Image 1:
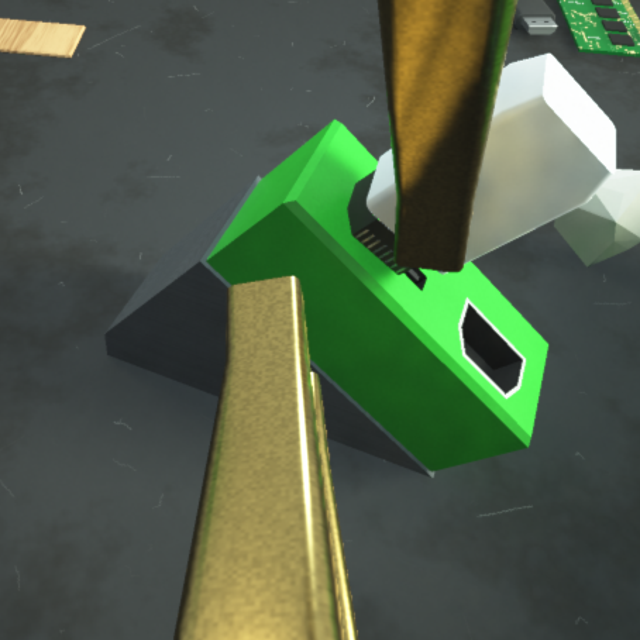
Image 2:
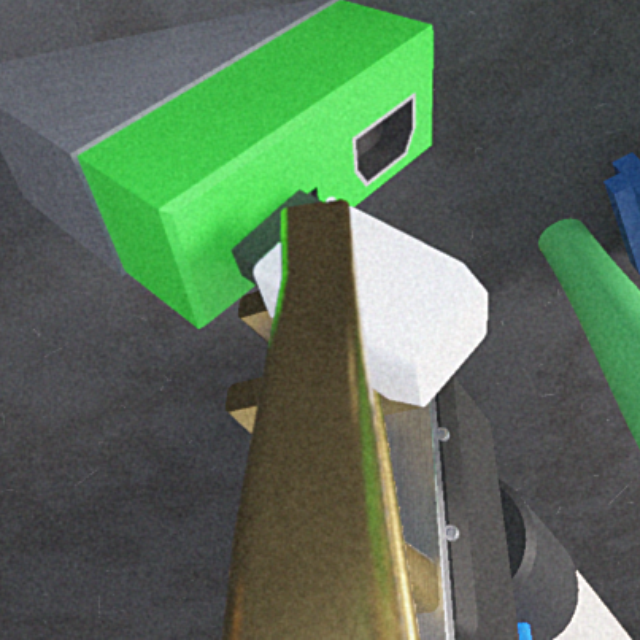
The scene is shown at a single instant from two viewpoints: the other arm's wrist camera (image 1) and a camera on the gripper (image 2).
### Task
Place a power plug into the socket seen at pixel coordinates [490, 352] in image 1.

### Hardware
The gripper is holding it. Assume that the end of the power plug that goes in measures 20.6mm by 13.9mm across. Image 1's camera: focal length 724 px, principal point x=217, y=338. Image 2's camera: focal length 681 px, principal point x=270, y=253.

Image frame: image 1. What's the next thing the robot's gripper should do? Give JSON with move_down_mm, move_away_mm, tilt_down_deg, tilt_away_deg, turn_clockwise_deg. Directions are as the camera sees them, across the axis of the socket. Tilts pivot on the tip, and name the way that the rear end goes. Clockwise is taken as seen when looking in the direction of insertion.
{"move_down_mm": 34.7, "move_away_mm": 20.3, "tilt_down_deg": 0, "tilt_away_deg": 0, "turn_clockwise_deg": 7}
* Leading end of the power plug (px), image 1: x=380, y=234
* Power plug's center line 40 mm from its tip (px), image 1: x=547, y=133
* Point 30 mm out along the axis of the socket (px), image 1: x=616, y=304
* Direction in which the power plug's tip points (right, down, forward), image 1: [-0.56, 0.34, 0.75]
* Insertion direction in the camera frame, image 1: [-0.56, 0.34, 0.75]
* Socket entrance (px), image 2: x=385, y=143
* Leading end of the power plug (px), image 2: x=272, y=240
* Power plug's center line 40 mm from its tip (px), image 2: x=424, y=331
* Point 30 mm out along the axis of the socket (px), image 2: x=495, y=189
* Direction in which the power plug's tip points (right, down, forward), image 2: [-0.69, -0.43, 0.59]
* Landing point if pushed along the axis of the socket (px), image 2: x=267, y=237
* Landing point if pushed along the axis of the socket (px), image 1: x=375, y=237
